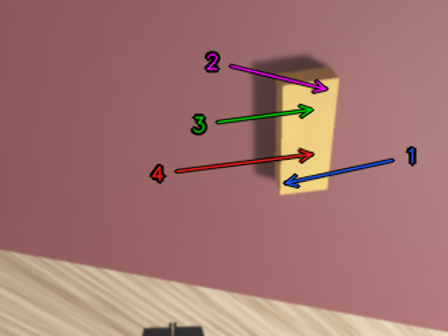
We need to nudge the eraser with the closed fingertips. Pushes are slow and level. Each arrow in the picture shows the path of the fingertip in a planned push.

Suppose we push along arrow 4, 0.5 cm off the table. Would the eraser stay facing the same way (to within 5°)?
No
